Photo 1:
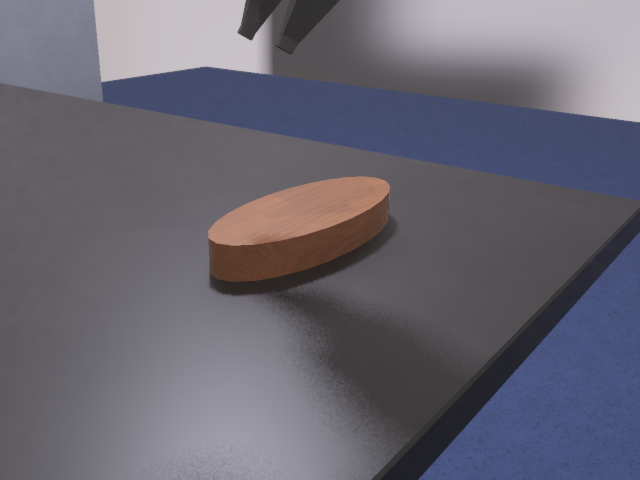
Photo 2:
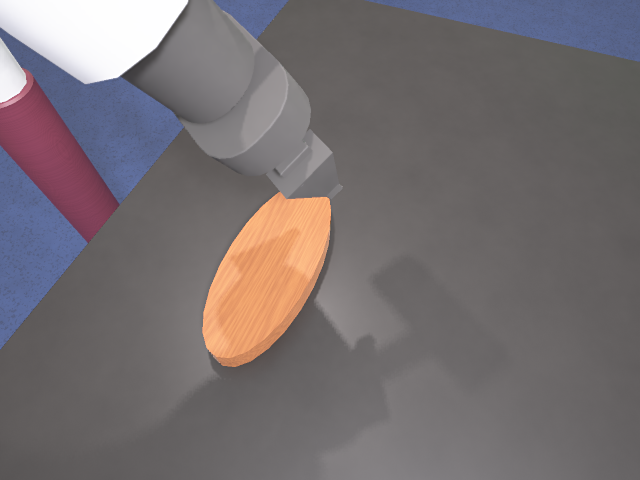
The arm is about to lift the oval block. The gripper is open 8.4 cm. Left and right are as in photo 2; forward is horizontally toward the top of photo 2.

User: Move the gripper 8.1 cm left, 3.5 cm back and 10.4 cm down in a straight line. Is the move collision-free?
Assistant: Yes.
